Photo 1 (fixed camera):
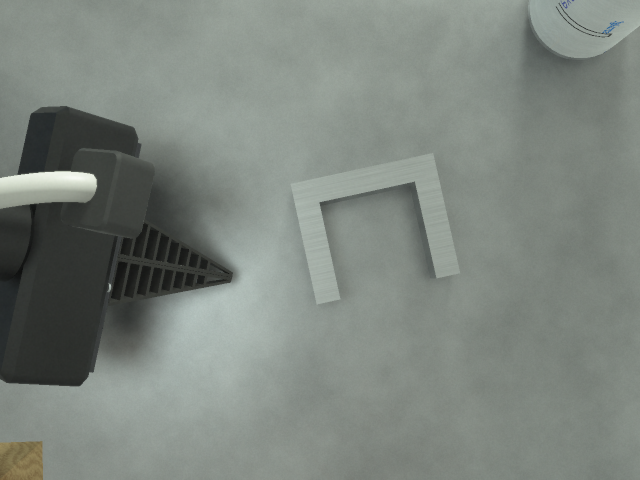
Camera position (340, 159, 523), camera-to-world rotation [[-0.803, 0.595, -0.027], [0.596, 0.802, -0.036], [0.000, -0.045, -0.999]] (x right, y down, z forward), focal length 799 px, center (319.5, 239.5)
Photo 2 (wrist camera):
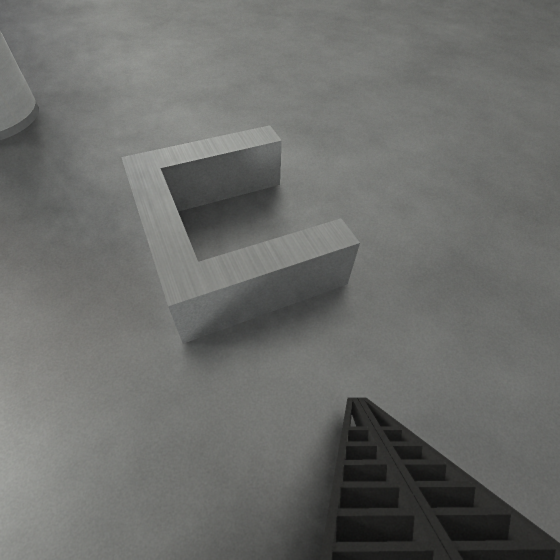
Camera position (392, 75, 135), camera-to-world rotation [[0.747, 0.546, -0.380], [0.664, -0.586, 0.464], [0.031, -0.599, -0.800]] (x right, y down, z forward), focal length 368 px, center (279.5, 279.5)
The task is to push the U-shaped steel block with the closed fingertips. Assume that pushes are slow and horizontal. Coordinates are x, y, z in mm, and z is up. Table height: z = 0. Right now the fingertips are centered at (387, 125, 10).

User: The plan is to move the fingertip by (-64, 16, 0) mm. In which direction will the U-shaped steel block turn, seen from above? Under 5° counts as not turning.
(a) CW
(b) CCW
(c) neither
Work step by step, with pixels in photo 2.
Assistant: The push goes from (356, 404) to (254, 274).
In photo 2, it goes mostly up.
The center of mass is at (214, 224). Projected to the push's height, it's at (215, 230).
The push's line passes through the center of mass.
Pushing up, through the center of mass, slides it with almost no turn.
Answer: c
